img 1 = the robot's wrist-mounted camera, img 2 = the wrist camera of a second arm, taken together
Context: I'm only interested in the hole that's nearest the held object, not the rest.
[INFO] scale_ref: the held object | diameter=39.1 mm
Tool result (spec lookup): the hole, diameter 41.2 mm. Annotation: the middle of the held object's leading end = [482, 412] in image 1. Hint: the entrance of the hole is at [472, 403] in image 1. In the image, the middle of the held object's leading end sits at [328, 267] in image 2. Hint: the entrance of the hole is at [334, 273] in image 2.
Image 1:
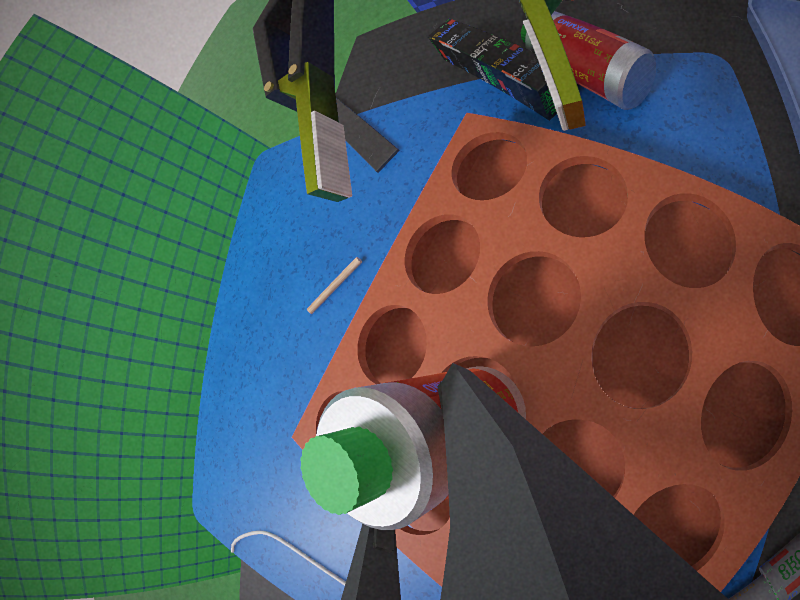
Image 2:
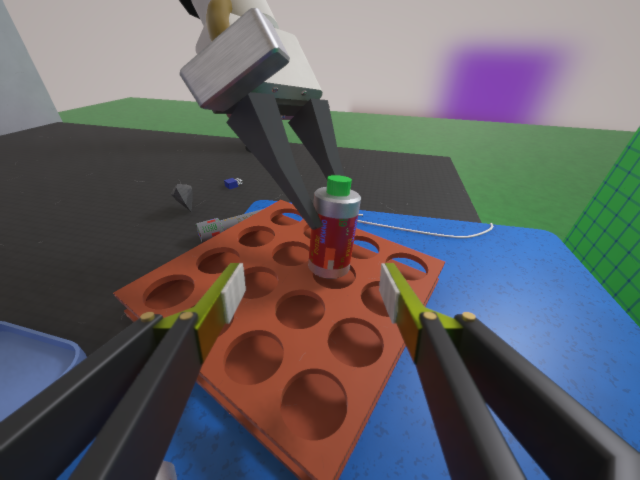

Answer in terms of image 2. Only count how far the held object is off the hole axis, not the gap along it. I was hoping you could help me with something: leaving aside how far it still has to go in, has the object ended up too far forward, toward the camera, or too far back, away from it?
back

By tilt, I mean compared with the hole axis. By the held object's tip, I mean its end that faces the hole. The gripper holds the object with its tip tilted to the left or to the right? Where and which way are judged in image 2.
The tip is tilted to the left.

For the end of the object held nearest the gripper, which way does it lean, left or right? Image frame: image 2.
right

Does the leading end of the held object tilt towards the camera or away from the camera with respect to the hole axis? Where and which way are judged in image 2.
towards

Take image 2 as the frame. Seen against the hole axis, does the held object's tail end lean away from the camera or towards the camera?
away
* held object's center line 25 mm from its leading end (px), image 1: [454, 425]
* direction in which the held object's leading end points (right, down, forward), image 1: [0.59, 0.07, 0.81]
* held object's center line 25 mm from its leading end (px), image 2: [331, 244]
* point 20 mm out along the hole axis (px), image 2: [335, 256]
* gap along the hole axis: 3 mm
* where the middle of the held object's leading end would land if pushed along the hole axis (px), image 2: [328, 270]
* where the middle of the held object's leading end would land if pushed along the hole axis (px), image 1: [484, 412]

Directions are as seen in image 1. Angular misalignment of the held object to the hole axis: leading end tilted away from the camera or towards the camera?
towards
